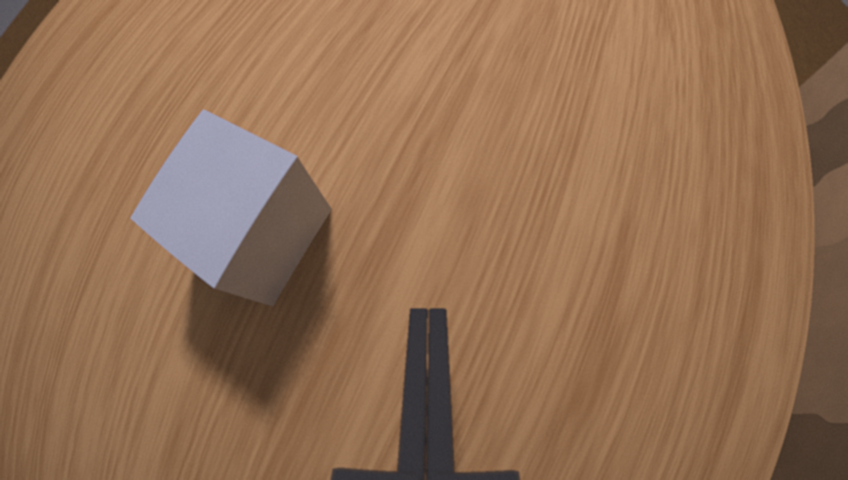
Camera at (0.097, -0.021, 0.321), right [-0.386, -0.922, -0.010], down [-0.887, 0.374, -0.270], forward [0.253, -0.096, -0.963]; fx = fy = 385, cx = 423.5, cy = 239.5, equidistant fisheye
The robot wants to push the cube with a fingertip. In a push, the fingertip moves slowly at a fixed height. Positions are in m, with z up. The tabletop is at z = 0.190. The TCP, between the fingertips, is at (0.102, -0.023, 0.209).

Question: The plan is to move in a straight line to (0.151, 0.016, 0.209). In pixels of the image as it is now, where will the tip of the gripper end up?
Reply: (258, 229)

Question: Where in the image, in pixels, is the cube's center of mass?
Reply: (235, 212)

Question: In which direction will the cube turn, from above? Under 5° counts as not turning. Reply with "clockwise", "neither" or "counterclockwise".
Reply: neither

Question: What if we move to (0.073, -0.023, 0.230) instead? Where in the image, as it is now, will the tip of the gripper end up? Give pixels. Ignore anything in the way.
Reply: (476, 433)

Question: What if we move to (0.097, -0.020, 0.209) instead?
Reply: (424, 346)

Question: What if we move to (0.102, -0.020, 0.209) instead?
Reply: (419, 330)

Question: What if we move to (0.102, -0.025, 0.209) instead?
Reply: (432, 324)
